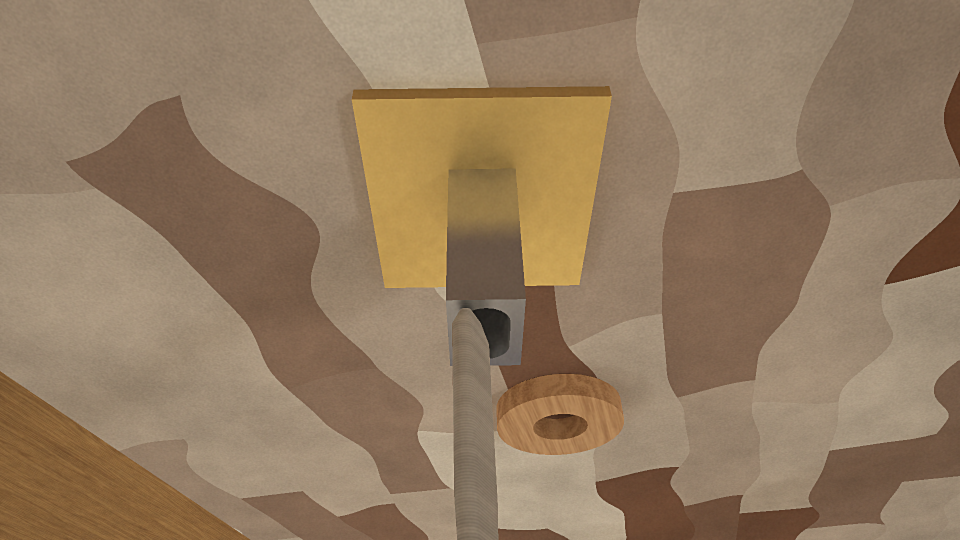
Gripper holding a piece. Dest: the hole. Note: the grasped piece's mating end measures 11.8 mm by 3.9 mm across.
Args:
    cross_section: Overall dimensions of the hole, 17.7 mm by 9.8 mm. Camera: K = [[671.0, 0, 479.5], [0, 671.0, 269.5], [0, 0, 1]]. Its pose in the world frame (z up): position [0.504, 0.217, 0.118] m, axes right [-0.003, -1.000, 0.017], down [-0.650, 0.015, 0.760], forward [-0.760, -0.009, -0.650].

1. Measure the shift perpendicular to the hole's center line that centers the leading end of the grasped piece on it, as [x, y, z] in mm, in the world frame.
[-6.3, -3.0, 0.0]
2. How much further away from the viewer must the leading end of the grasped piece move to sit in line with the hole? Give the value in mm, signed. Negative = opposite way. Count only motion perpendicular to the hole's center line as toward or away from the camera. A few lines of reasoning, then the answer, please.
Leading end at [470, 318], hole at [485, 334]
Gap along the axis ≈ 0.4 mm
Pushed straight in, it lands at [470, 316]
Its miss has a component of 18.8 px toward the viewer
Scale that way ≈ 2.97 px/mm
Offset = 18.8 / 2.97 = 6.3 mm
So: 6.3
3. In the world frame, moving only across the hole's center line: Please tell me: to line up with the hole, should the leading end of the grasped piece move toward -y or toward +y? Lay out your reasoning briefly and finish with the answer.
Move to the right ≈ 3.0 mm, along [0.01, -1.00, 0.00]
Move away from the viewer ≈ 6.3 mm, along [-1.00, -0.01, 0.00]
y: 3.0 × -1.0 + 6.3 × -0.01 = -3.1 mm
So: -y
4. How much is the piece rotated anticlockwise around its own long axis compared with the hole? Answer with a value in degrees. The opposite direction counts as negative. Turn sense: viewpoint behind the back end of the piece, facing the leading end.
22
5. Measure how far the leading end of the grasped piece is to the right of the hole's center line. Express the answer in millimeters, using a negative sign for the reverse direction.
-3.0
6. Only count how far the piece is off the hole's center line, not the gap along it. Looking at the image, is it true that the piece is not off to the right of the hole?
Yes
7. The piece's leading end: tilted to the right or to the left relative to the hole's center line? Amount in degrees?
1 deg left
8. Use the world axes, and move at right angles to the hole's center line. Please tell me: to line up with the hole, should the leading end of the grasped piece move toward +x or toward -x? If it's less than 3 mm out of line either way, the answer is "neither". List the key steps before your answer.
Move to the right ≈ 3.0 mm, along [0.01, -1.00, 0.00]
Move away from the viewer ≈ 6.3 mm, along [-1.00, -0.01, 0.00]
x: 3.0 × 0.01 + 6.3 × -1.0 = -6.3 mm
So: -x
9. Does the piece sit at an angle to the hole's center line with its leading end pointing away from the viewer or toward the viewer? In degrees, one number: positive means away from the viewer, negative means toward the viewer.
0
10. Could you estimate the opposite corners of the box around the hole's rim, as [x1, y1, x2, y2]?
[460, 308, 510, 358]
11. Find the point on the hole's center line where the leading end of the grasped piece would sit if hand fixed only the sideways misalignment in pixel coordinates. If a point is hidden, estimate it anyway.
[485, 336]
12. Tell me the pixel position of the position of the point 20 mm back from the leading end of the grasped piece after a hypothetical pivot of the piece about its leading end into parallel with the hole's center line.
[471, 410]
